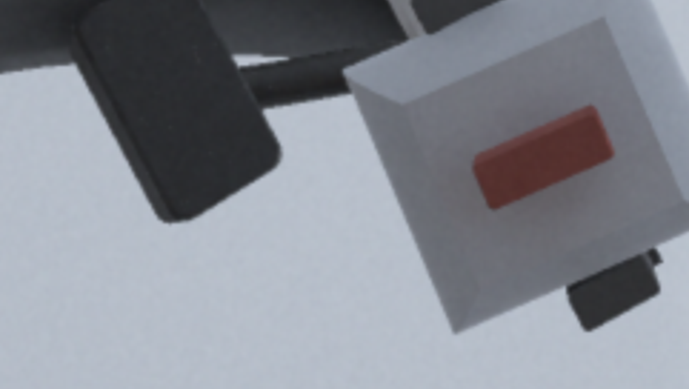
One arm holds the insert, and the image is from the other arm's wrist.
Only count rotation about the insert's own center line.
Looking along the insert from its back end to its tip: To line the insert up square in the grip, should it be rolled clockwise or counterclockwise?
clockwise
